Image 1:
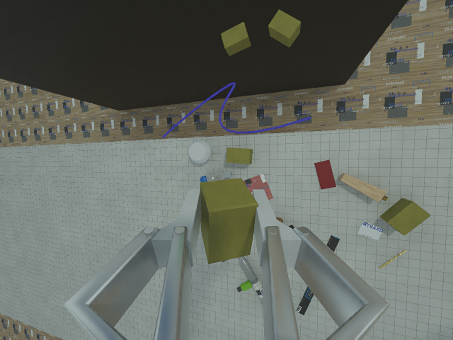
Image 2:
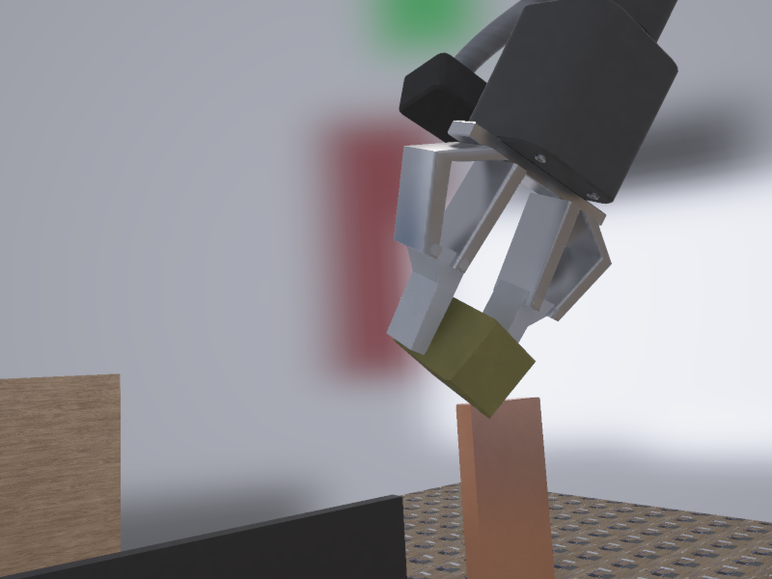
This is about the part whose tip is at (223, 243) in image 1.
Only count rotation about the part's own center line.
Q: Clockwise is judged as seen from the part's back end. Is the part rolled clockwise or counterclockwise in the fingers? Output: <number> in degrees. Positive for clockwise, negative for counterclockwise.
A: -16

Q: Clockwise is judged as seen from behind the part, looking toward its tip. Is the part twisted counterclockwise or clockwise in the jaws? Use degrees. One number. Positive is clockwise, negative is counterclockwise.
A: -16

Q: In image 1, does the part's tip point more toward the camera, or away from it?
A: away
